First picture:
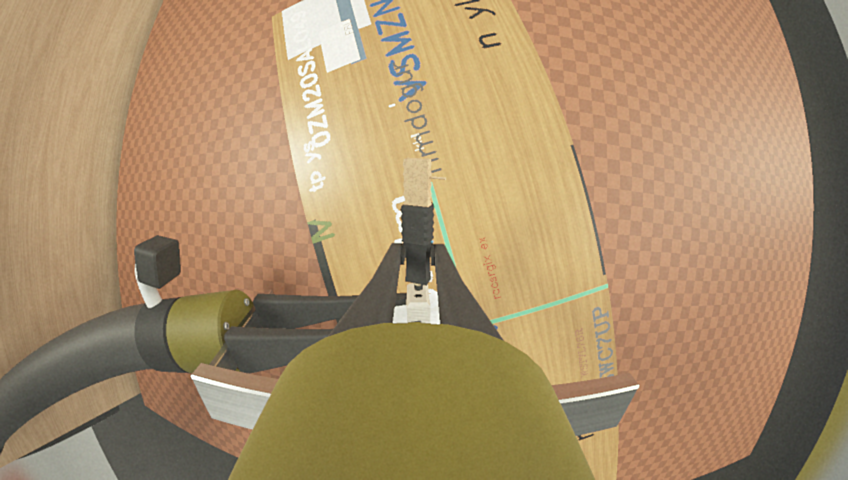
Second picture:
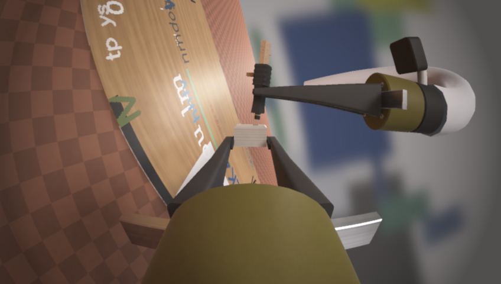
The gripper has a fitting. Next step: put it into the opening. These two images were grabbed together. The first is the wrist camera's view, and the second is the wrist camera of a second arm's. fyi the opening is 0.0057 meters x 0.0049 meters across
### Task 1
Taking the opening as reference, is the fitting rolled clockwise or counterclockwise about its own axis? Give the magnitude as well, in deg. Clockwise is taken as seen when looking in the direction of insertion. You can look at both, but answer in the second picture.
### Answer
Hard to tell from this view: probably between 35° clockwise and 6° counterclockwise. A closer look or another angle would help.
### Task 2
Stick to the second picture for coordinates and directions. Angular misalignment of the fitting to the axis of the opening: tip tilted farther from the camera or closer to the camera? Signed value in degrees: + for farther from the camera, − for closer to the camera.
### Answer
0
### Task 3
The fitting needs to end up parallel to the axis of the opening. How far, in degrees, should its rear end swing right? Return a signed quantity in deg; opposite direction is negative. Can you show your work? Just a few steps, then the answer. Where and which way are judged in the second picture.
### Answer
Tip at (257, 119)
50 mm back along its center line: (263, 66)
If it were straight, that would be at (257, 66)
The difference has a component of 6.0 px right
At about 1.08 px/mm, that's 6.0 / 1.08 = 5.6 mm
Its rear end leans asin(5.6 / 50) = 6° that way, so its tip points left
=> -6
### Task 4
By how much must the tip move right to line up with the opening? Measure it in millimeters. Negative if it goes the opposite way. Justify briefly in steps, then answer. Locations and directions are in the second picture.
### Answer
Tip at (257, 119), opening at (255, 124)
Gap along the axis ≈ 5.2 mm
Pushed straight in, it lands at (256, 124)
Its miss has a component of 1.4 px right
Scale that way ≈ 1.07 px/mm
Offset = 1.4 / 1.07 = 1.3 mm
=> -1.3
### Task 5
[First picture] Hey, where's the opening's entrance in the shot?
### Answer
(418, 295)
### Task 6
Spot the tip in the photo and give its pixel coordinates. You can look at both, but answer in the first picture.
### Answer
(418, 288)
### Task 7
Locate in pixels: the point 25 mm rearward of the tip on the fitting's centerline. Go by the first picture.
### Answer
(417, 250)
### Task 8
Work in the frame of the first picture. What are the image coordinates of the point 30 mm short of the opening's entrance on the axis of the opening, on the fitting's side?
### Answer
(417, 247)
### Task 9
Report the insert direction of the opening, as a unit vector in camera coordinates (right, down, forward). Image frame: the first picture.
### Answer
[0.01, 0.96, 0.29]
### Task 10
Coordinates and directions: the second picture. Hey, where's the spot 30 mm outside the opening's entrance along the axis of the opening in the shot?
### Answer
(255, 92)
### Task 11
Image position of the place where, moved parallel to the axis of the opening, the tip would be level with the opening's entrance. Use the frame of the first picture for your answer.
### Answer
(418, 296)
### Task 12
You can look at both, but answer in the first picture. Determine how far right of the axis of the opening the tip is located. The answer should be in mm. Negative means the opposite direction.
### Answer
0.1
